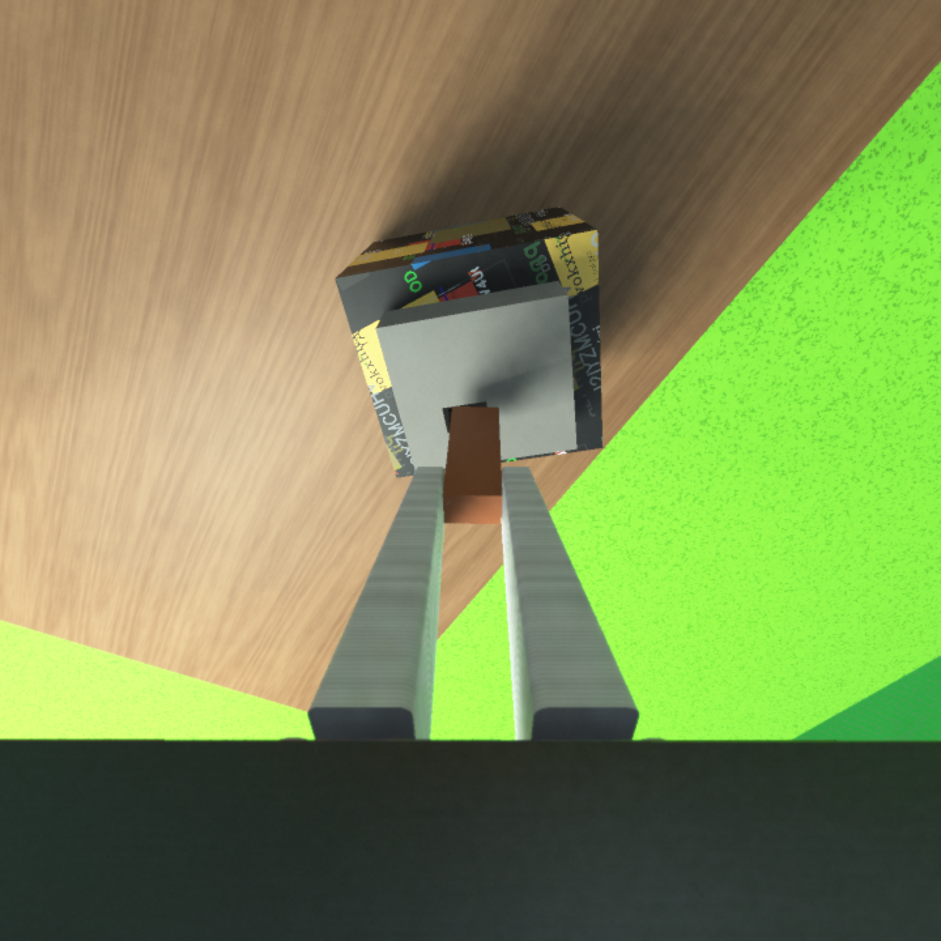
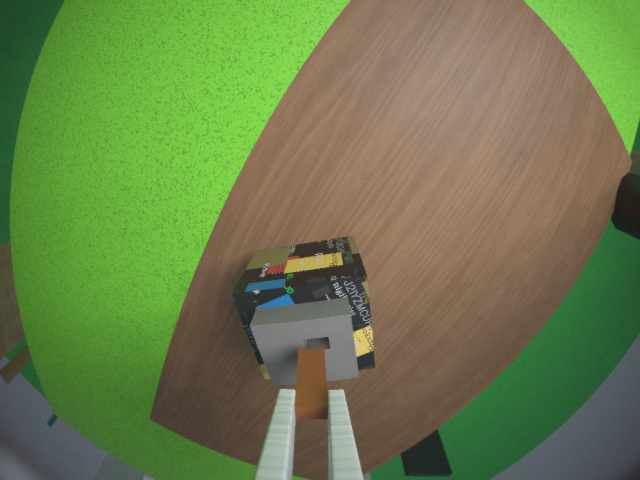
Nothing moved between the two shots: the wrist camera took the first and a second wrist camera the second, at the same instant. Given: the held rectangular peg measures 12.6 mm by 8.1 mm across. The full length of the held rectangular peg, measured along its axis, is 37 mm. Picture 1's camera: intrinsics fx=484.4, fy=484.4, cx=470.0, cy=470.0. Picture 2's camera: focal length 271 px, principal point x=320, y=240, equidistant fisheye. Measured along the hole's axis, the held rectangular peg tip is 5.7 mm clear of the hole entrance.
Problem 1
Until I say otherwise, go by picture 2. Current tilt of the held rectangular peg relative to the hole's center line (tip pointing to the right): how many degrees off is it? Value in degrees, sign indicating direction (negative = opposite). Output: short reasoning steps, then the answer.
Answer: Tip at x=311, y=355
30 mm back along its center line: x=311, y=399
If it were straight, that would be at x=309, y=402
The difference has a component of 1.9 px to the right
At about 2.46 px/mm, that's 1.9 / 2.46 = 0.8 mm
Its rear end leans asin(0.8 / 30) = 2° that way, so its tip points to the left
=> -2
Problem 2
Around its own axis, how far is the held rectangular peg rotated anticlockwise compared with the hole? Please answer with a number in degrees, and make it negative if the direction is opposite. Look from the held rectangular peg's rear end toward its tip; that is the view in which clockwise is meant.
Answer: -10
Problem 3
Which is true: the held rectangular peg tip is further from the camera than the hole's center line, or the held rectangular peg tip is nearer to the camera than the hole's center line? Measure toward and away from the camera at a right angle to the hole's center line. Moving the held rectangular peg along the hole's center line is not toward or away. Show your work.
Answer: Picture 2: tip at x=311, y=355, hole at x=316, y=344
Picture 1: tip at x=475, y=419, hole at x=466, y=417
Let g be the gap along the axis, d the offset away from picture 2's camera, and s the offset to the right in picture 2
s ≈ -2.5 mm
In picture 2 it looks 5.6 mm out along the axis: 0.66 g + 0.75 d + 0.01 s = 5.6
In picture 1 it looks 0.5 mm out along the axis: 0.46 g - 0.89 d - 0.02 s = 0.5
Solving: g = 5.7 mm, d = 2.5 mm
=> further
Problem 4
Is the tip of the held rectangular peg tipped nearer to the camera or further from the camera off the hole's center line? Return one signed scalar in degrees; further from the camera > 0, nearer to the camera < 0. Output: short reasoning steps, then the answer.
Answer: Tip at x=311, y=355
30 mm back along its center line: x=311, y=399
If it were straight, that would be at x=309, y=402
The difference has a component of 2.7 px nearer to the camera
At about 1.39 px/mm, that's 2.7 / 1.39 = 1.9 mm
Its rear end leans asin(1.9 / 30) = 4° that way, so its tip points further from the camera
=> 4
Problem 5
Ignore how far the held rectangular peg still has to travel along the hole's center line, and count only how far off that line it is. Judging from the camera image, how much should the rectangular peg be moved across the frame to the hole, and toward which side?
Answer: 2.5 mm toward the right
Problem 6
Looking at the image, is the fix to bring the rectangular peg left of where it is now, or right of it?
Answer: The fix is to bring it right.
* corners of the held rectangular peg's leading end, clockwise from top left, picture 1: x=452, y=406, x=498, y=407, x=497, y=432, x=453, y=431
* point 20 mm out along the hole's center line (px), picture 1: x=466, y=453
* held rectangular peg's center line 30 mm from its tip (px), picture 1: x=473, y=488
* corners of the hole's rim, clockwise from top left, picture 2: x=302, y=339, x=328, y=336, x=330, y=348, x=306, y=351
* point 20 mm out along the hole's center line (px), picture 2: x=316, y=372
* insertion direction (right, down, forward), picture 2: [0.01, -0.33, 0.95]
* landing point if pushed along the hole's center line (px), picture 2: x=312, y=347
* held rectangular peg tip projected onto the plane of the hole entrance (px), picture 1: x=475, y=410
